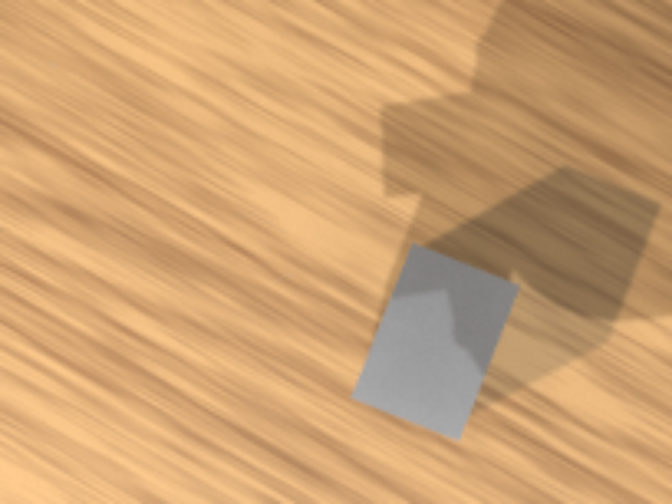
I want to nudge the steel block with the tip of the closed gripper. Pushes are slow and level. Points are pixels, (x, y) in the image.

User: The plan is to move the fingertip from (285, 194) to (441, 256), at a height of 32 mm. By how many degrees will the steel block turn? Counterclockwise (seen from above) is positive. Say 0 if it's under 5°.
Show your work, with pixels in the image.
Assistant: In the image, it goes mostly right.
The center of mass is at (434, 339).
The push's line passes above the center of mass.
Pushing right, above the center of mass, turns it clockwise.
Answer: -40
